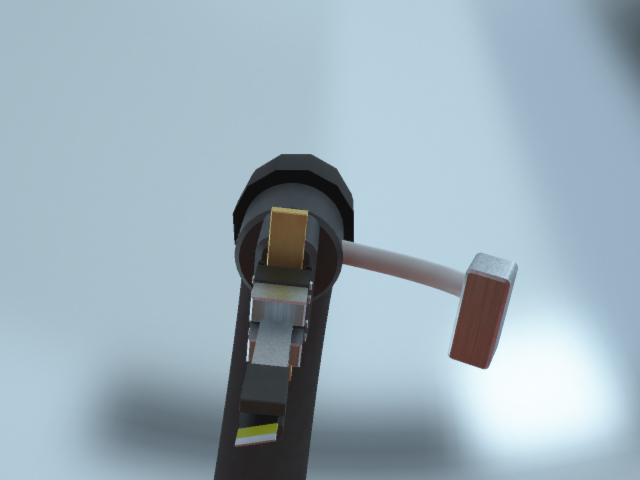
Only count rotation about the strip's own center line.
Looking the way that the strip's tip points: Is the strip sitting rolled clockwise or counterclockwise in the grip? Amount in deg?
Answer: Clockwise, 18°
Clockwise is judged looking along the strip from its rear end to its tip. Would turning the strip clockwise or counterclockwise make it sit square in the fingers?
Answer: Counterclockwise
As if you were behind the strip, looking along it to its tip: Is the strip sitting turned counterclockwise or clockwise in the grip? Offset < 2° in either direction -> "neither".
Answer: Clockwise
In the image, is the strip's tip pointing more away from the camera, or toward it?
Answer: Toward
